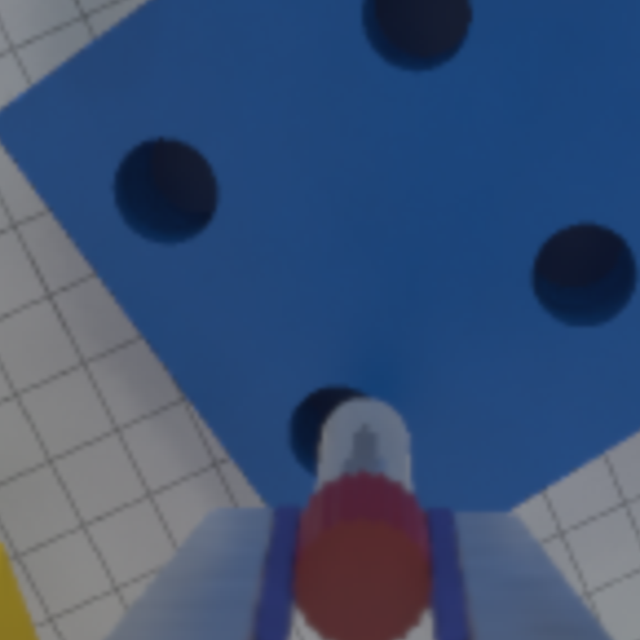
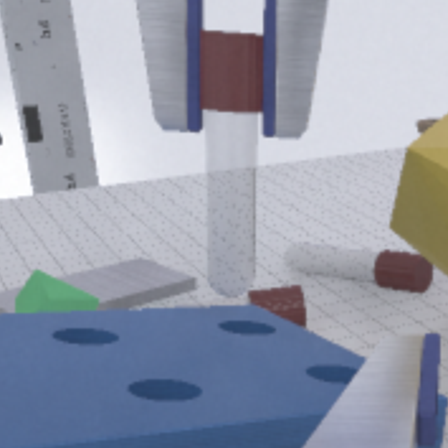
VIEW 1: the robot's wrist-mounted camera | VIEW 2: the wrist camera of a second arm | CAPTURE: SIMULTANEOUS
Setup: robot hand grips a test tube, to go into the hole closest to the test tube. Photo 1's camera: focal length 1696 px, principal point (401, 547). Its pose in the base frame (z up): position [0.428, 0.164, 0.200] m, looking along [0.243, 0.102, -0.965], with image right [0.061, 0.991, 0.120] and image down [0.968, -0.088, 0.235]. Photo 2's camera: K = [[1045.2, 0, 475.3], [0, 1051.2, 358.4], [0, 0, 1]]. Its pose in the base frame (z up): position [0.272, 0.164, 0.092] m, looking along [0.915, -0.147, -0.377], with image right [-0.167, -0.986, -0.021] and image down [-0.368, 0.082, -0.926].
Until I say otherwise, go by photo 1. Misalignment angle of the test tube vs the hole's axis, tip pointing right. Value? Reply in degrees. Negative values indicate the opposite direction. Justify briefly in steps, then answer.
Tip at (365, 431)
30 mm back along its center line: (363, 521)
If it were straight, that would be at (340, 531)
The difference has a component of 19.7 px right
At about 11.86 px/mm, that's 19.7 / 11.86 = 1.7 mm
Its rear end leans asin(1.7 / 30) = 3° that way, so its tip points left
Answer: -3
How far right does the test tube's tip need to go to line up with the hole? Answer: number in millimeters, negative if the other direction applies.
-2.6
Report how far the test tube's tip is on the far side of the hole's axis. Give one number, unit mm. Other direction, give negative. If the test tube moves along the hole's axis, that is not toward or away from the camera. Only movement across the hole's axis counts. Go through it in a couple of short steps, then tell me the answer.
Photo 1: tip at (365, 431), hole at (338, 434)
Photo 2: tip at (230, 295), hole at (247, 327)
Let g be the gap along the axis, d the offset away from photo 1's camera, and s the offset to the right in photo 1
s ≈ 2.6 mm
In photo 1 it looks -1.1 mm out along the axis: 0.3 g + 0.96 d - 0.02 s = -1.1
In photo 2 it looks 5.5 mm out along the axis: 0.97 g + 0.23 d + 0.08 s = 5.5
Solving: g = 6.2 mm, d = -3.0 mm
Answer: -3.0
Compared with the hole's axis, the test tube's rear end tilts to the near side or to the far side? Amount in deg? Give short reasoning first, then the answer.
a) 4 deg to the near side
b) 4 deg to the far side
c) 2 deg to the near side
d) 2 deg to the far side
If it were straight, the test tube would be seen about 17° from end-on
It's seen about 15° from end-on
Its rear end leans 17 - 15 = 2° to the near side, so its tip points to the far side
Answer: c
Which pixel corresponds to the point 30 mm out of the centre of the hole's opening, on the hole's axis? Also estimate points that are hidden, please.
(309, 530)
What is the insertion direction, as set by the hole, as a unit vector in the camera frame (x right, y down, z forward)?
[0.05, -0.35, 0.94]
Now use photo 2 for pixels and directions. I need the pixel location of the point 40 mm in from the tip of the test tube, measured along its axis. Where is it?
(232, 68)
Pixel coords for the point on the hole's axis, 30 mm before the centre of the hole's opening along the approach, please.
(260, 165)
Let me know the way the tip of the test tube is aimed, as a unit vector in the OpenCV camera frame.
[-0.07, 0.96, 0.28]
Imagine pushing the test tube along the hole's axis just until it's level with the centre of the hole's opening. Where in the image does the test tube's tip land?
(228, 328)
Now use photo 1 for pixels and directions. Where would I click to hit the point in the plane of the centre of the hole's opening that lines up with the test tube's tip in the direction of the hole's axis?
(369, 414)
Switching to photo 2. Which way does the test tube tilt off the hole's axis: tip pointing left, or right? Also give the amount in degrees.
right, 4 deg
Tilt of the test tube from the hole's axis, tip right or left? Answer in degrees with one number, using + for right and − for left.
4
